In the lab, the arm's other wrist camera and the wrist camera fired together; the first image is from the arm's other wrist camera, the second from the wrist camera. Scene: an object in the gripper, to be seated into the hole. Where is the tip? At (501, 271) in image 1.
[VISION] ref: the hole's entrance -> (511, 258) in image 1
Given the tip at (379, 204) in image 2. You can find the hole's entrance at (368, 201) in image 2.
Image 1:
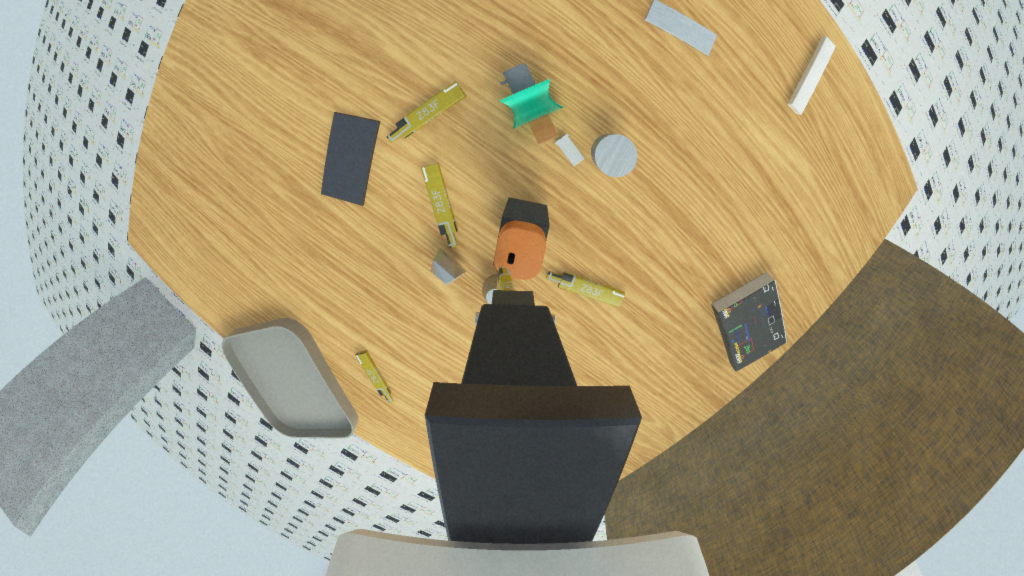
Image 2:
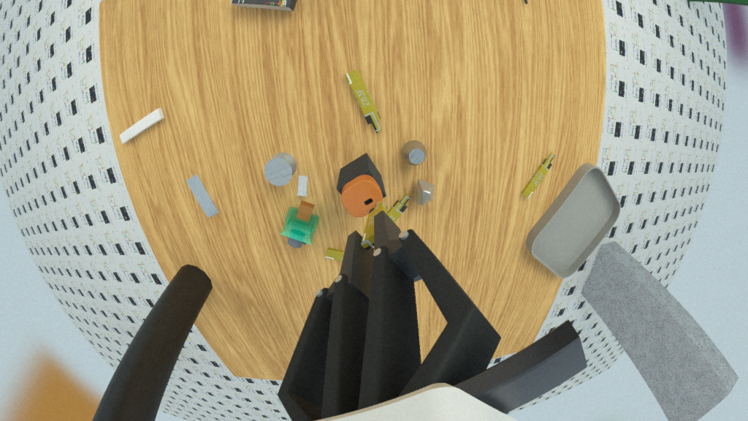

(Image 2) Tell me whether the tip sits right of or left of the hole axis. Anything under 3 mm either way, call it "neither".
Right

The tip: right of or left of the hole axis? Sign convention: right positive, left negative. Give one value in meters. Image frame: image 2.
0.009

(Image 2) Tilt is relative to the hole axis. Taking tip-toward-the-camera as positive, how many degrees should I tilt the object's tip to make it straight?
7.7 degrees

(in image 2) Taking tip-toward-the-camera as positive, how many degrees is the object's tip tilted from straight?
-7.7 degrees

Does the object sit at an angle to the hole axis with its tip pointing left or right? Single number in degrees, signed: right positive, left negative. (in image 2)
6.6
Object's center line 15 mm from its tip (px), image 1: (503, 281)
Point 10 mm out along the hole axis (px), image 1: (510, 264)
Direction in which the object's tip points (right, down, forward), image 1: [-0.11, -0.42, 0.90]
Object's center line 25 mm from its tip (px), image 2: (377, 214)
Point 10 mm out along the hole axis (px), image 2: (369, 206)
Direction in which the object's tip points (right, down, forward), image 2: [0.07, -0.34, 0.94]
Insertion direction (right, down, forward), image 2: [-0.06, -0.45, 0.89]
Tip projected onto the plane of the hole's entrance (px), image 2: (378, 201)
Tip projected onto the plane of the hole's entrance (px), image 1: (501, 267)
